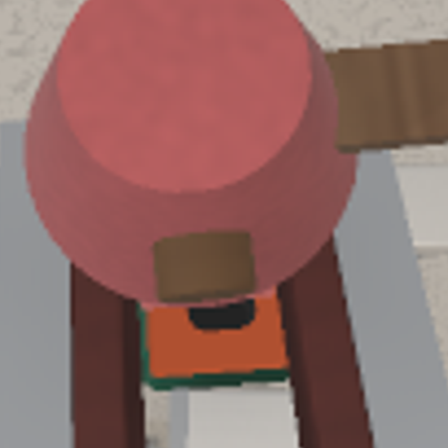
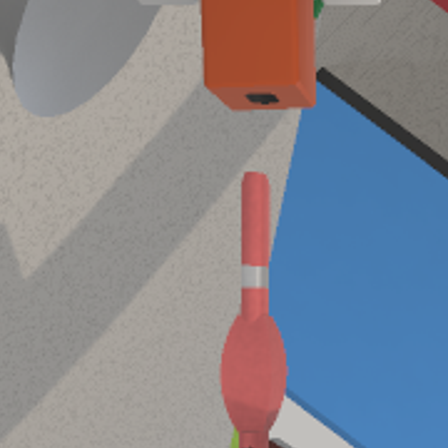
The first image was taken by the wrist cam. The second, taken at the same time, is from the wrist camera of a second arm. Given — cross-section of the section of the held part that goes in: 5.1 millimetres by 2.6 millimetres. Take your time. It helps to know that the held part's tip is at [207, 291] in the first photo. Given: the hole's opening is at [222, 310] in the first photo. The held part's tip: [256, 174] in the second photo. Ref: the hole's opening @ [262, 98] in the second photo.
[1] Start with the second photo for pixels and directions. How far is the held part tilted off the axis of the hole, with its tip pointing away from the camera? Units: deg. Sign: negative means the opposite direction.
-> -2
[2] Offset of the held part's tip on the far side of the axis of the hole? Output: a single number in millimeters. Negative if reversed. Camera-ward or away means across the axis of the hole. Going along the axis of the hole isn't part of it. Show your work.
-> Tip at [256, 174], hole at [262, 98]
Gap along the axis ≈ 7.8 mm
Pushed straight in, it lands at [253, 101]
Its miss has a component of 2.9 px farther from the camera
Scale that way ≈ 1.9 px/mm
Offset = 2.9 / 1.9 = 1.5 mm
Answer: 1.5
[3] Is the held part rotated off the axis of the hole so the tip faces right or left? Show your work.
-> Tip at [256, 174]
20 mm back along its center line: [254, 355]
If it were straight, that would be at [262, 355]
The difference has a component of 7.5 px left
At about 8.74 px/mm, that's 7.5 / 8.74 = 0.9 mm
Its back end leans asin(0.9 / 20) = 3° that way, so its tip points right
Answer: Right
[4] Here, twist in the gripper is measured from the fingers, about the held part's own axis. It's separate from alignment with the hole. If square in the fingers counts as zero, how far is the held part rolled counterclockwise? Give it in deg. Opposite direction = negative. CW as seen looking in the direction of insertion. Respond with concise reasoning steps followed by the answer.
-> Across its tip, its midline runs from [247, 174] to [264, 174]
Square in the fingers, that would run from [247, 174] to [264, 174]
So it's rolled about 0°
Answer: 0
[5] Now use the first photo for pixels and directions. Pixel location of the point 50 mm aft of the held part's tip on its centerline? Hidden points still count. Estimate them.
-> [194, 164]
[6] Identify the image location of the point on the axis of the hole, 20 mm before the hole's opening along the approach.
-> [230, 297]
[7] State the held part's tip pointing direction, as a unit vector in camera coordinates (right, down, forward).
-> [-0.03, 0.24, 0.97]
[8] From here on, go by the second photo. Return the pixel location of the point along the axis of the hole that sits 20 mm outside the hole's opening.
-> [268, 285]
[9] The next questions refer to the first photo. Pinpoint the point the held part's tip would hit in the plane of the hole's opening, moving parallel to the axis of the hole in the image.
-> [205, 296]
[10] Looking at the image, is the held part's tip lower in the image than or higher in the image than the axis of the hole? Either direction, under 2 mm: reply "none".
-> none
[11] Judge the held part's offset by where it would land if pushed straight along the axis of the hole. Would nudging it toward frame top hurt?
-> Yes
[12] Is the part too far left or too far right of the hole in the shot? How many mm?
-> Left, 1.4 mm
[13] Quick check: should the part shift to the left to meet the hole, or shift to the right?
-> It should shift to the right.
